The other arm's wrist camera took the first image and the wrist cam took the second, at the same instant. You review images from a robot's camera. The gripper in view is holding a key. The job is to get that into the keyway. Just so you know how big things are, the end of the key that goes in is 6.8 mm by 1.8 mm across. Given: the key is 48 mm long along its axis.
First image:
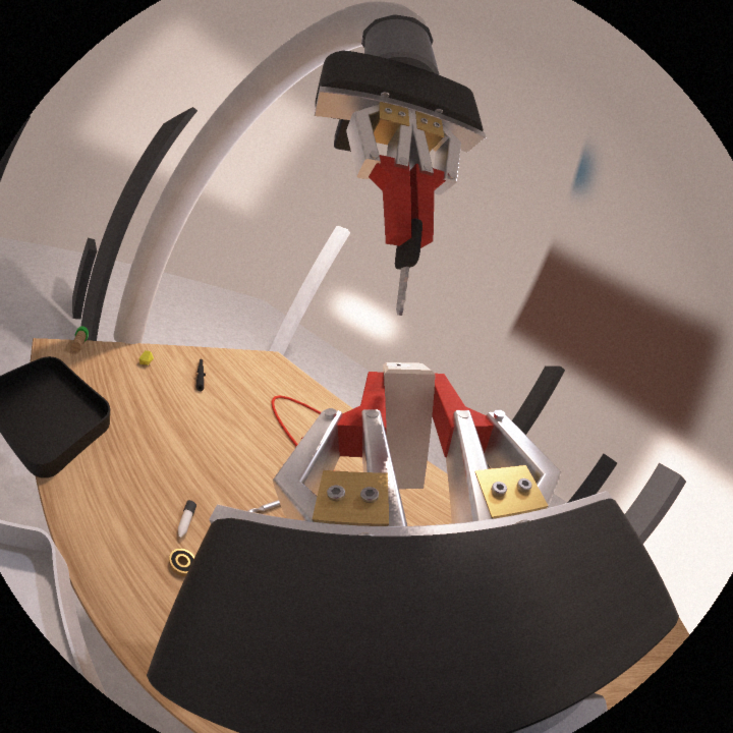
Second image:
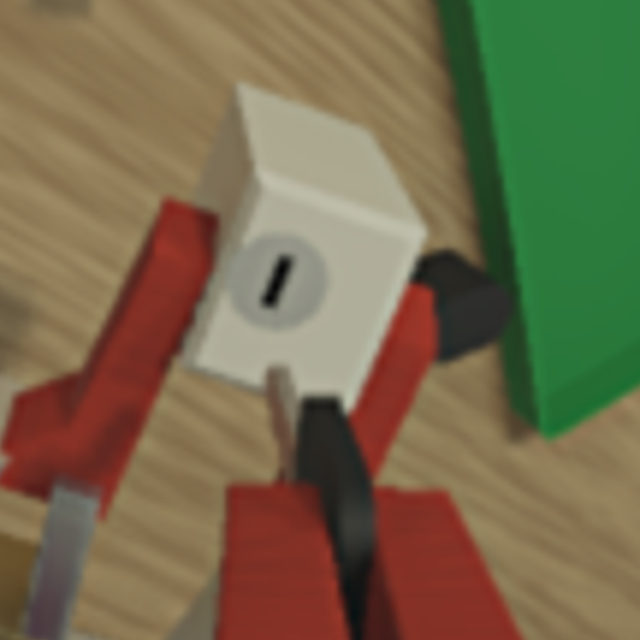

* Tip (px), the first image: [399, 315]
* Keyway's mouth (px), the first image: [398, 365]
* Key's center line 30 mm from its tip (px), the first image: [406, 256]
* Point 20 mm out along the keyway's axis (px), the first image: [400, 325]
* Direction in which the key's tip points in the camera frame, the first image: [-0.12, 0.98, 0.18]
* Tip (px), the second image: [272, 380]
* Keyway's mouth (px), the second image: [277, 282]
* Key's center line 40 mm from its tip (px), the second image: [332, 575]
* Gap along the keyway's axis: 25 mm
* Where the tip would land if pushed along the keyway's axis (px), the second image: [261, 307]
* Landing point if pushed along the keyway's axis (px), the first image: [398, 366]

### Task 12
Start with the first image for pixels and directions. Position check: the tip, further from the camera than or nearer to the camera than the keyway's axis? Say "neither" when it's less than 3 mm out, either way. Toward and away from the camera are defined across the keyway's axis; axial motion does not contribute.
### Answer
Nearer

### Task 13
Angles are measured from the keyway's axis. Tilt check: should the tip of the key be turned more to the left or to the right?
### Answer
right

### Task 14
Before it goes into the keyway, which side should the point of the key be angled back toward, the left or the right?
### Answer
It should be angled back toward the right.

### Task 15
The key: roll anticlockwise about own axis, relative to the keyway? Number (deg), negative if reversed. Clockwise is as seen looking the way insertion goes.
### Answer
18
